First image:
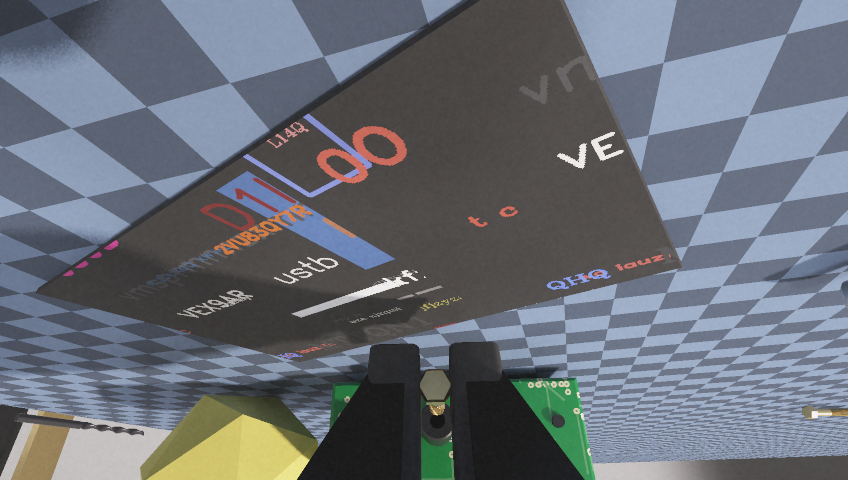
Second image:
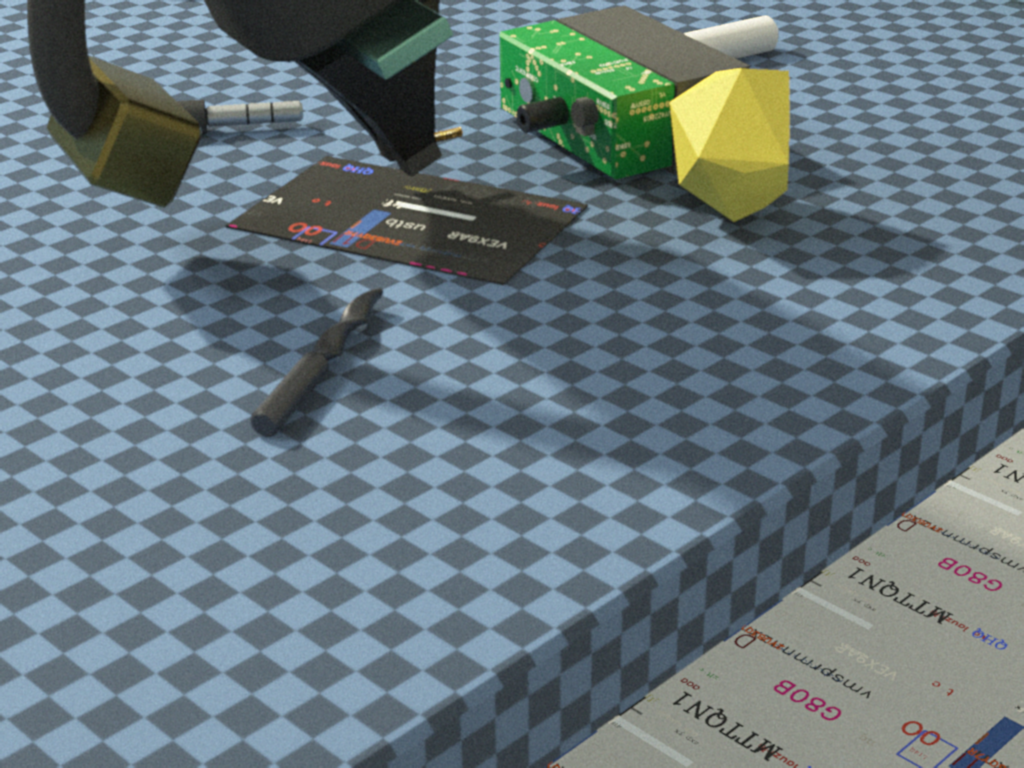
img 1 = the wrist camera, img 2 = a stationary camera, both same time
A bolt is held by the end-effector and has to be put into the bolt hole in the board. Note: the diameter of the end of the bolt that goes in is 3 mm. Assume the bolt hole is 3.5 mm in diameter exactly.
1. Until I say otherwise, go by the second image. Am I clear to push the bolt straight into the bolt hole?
Yes. It's lined up and straight, so push it straight in.
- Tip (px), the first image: [437, 407]
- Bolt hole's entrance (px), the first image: [437, 420]
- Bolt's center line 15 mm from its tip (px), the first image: [435, 391]
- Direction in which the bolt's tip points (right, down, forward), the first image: [0.04, 0.49, 0.87]
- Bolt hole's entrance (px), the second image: [522, 119]
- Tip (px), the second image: [460, 131]
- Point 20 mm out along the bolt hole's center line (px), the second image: [462, 133]
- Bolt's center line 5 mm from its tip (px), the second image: [445, 135]
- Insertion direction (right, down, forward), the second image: [0.86, -0.26, 0.43]
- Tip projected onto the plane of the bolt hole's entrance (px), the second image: [522, 117]
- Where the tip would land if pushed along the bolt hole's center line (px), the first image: [437, 422]
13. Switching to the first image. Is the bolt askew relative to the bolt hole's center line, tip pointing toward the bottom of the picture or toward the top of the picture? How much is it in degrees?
1 degree up
